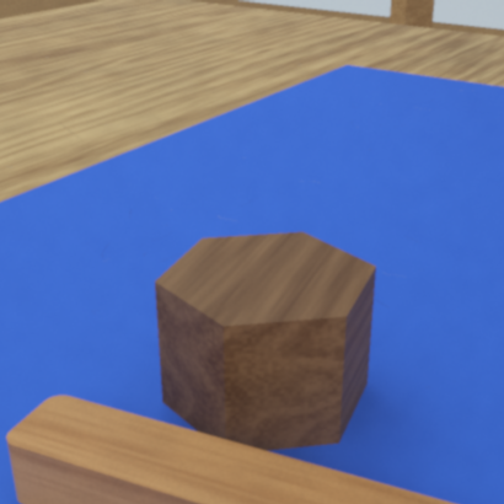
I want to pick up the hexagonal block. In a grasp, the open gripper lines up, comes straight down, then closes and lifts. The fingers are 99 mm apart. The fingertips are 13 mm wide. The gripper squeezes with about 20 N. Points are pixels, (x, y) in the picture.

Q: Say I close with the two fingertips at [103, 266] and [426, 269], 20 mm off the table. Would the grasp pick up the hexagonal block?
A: No
